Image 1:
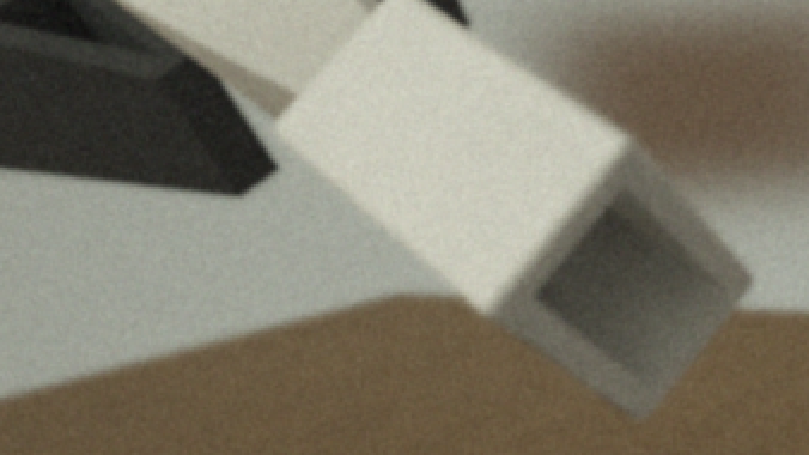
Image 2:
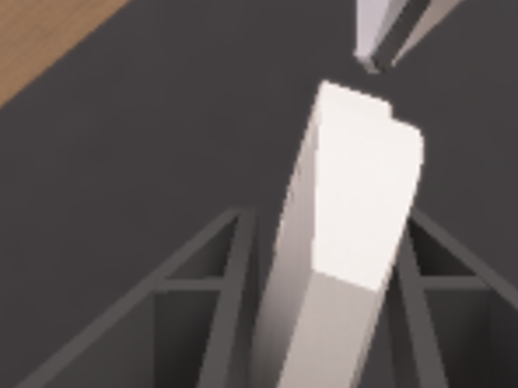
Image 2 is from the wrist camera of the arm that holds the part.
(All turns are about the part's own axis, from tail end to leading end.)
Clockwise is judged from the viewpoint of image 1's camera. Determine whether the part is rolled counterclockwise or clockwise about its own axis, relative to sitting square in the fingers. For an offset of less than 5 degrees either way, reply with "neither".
Counterclockwise
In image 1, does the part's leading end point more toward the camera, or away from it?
Toward
